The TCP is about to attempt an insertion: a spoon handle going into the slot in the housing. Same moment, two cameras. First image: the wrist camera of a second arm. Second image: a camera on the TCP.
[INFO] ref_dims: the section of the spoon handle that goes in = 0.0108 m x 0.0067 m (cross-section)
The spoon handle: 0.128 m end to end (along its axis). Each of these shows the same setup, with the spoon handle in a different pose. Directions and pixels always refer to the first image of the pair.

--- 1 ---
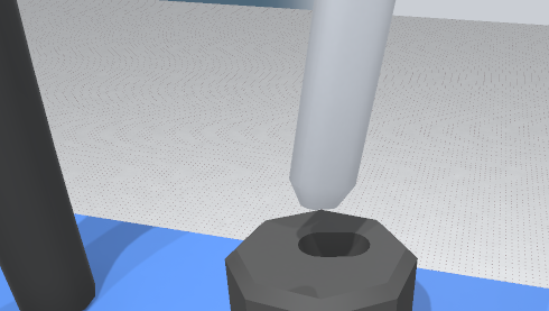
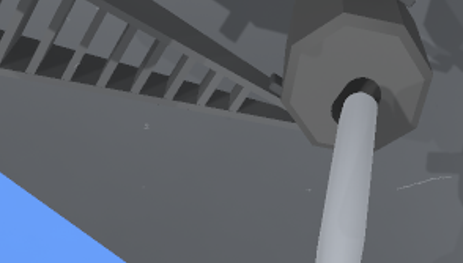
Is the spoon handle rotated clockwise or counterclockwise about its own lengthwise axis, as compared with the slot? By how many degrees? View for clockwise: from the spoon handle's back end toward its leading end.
counterclockwise, 22°
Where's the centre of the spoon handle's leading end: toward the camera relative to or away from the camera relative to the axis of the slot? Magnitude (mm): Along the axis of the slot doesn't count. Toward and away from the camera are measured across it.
toward, 1.6 mm
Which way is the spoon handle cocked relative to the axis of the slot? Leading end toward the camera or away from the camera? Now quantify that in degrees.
away, 1°
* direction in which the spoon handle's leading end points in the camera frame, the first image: [-0.16, 0.81, 0.56]

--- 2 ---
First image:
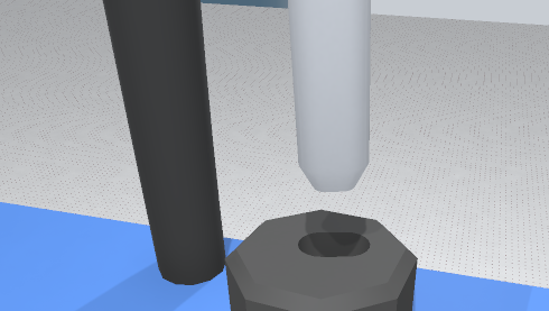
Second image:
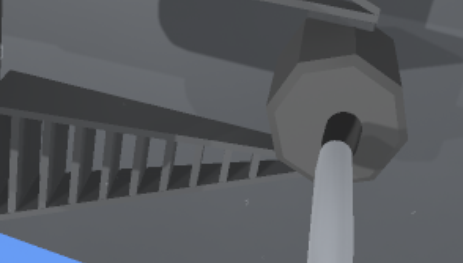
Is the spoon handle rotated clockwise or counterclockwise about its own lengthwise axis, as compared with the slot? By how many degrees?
0°
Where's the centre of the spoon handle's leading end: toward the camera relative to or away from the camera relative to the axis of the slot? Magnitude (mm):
toward, 1.6 mm
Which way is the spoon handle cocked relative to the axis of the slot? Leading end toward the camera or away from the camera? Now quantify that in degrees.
away, 1°
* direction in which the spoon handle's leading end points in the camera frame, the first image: [0.04, 0.83, 0.56]

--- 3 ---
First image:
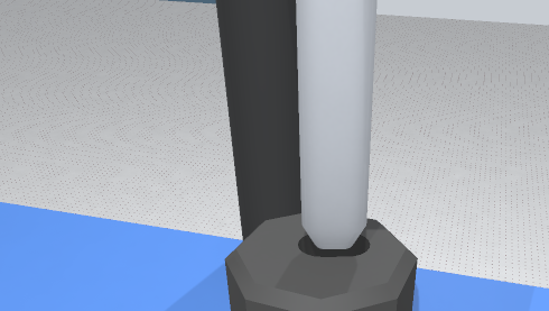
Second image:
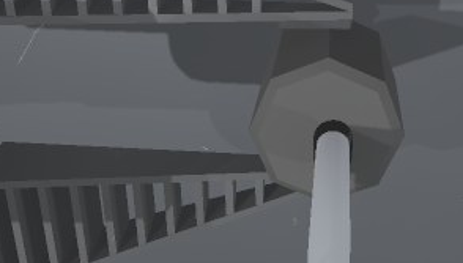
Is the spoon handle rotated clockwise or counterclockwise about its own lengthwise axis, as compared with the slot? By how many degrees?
0°
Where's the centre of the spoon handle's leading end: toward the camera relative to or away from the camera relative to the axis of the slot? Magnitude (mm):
0.0 mm
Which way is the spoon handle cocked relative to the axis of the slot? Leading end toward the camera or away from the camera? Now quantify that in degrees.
0°
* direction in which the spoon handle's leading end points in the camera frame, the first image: [0.01, 0.84, 0.55]

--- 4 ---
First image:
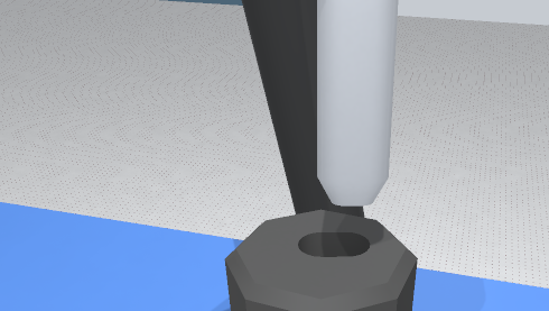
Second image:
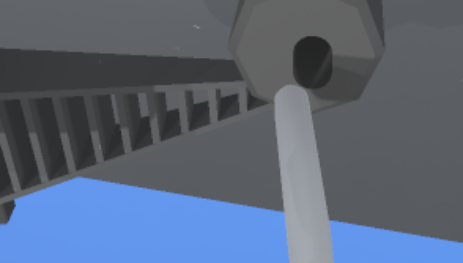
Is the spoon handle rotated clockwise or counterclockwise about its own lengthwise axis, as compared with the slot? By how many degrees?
counterclockwise, 1°
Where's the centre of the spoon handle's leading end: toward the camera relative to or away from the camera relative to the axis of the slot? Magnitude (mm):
toward, 3.9 mm
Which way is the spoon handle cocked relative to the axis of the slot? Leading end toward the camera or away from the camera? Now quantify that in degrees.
toward, 8°
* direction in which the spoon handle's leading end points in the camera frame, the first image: [0.00, 0.90, 0.43]

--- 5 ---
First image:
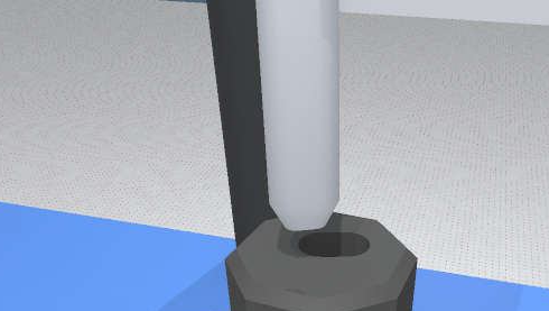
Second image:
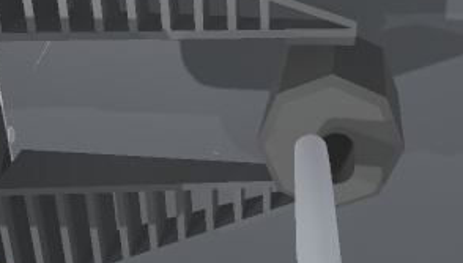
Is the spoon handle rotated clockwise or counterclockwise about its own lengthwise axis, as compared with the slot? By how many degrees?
counterclockwise, 11°
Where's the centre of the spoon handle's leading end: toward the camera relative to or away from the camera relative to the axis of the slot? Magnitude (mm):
toward, 5.1 mm
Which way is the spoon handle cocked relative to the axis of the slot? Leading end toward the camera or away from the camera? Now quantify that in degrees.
toward, 5°
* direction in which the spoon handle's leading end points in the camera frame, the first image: [0.02, 0.88, 0.48]

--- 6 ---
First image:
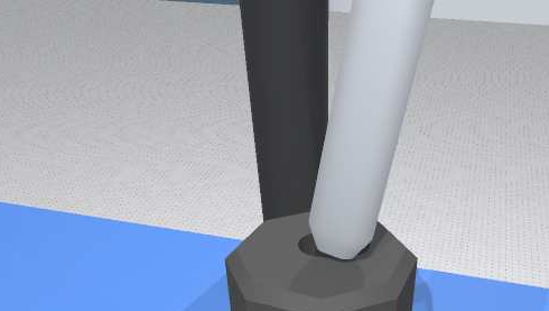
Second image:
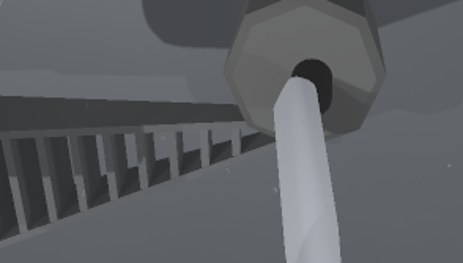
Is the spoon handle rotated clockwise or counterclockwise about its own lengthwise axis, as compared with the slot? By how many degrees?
clockwise, 24°
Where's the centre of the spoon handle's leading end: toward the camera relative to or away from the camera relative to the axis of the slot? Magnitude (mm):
toward, 3.6 mm
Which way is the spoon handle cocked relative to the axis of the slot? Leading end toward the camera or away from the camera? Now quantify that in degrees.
toward, 6°
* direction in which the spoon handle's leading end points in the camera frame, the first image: [-0.19, 0.87, 0.46]
